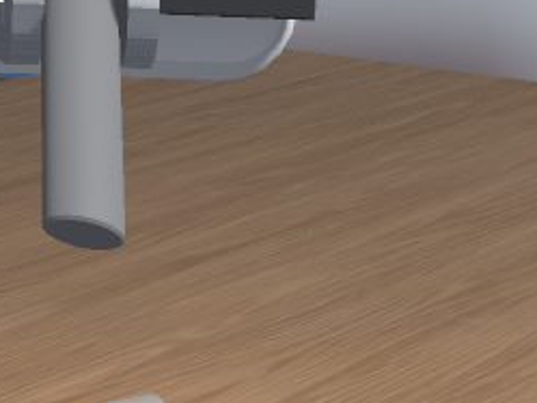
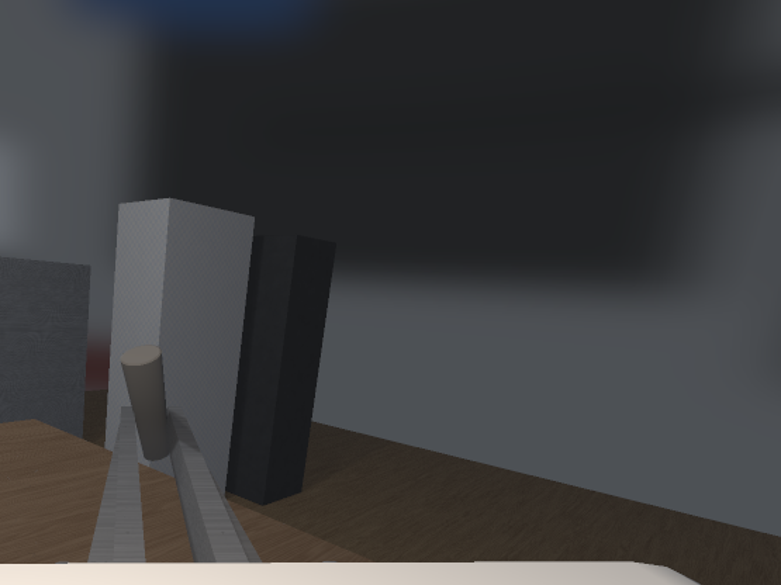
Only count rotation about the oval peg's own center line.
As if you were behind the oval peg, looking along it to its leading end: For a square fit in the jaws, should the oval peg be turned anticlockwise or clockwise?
Clockwise
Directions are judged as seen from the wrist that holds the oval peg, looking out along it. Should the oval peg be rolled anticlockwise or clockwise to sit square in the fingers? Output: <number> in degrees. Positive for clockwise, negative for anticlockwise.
12.1
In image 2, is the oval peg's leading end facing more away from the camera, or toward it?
Away
